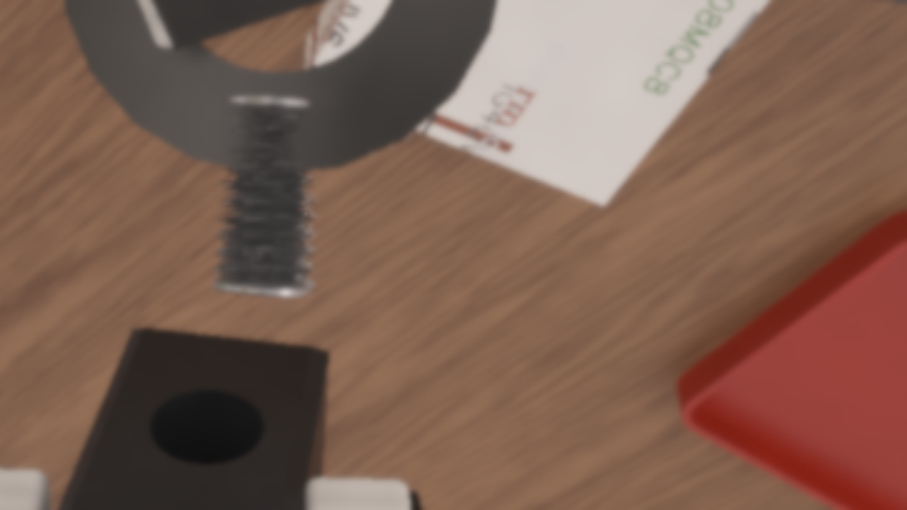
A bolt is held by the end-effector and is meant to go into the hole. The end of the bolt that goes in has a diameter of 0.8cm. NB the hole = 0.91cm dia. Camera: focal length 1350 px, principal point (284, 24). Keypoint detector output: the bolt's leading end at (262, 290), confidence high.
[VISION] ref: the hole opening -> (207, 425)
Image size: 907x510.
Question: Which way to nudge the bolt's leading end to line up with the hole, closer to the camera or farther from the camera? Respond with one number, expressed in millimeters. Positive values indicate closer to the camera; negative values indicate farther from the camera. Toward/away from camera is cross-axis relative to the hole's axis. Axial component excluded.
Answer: 0
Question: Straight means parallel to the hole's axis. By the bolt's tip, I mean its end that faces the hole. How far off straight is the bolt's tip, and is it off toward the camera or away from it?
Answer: 27.1°, toward the camera
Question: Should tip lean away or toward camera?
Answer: away
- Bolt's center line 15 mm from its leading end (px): (274, 91)
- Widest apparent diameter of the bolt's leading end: 101 px
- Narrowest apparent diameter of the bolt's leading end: 11 px
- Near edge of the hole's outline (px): (205, 464)
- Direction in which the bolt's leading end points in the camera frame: [-0.06, 0.99, -0.09]
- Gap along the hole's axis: 13 mm
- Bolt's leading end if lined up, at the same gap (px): (209, 287)
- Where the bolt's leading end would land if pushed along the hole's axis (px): (257, 428)
